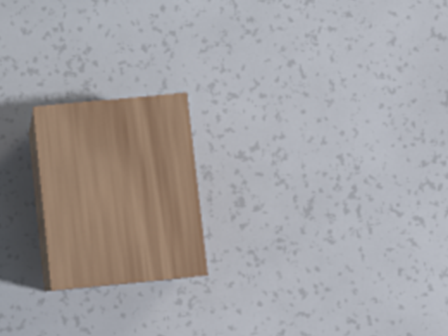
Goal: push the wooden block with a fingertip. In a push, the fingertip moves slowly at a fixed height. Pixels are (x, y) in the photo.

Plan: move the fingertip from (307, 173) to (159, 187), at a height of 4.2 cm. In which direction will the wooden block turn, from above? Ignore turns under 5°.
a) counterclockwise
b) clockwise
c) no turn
c
